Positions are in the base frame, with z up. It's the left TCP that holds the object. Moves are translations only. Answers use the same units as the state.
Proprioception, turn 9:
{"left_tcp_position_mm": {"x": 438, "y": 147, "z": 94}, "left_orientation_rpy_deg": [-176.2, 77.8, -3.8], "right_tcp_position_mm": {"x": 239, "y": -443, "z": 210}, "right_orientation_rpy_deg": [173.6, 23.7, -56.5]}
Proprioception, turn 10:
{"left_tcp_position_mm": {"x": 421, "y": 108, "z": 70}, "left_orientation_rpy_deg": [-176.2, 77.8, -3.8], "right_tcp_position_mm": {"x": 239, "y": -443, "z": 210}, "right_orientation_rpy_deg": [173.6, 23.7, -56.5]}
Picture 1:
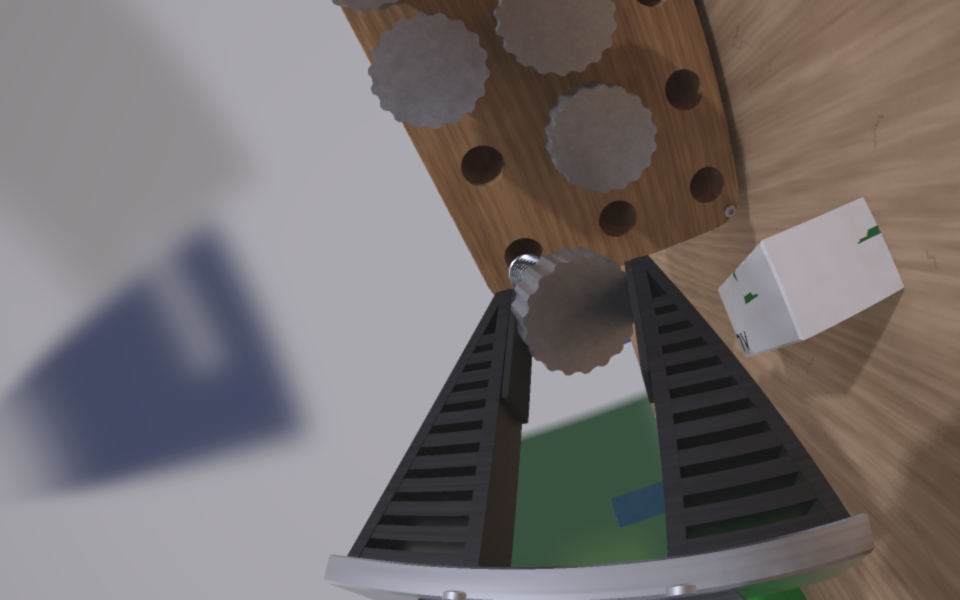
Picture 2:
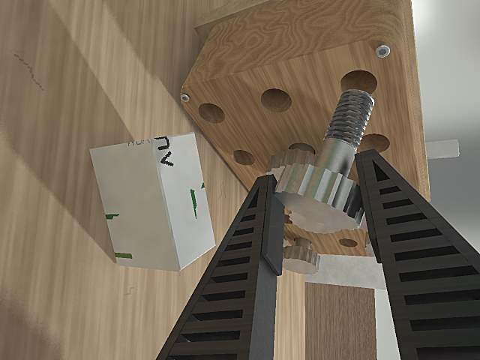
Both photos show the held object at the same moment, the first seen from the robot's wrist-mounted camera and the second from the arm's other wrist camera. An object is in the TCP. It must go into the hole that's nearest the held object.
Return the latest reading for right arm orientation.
[173.6, 23.7, -56.5]
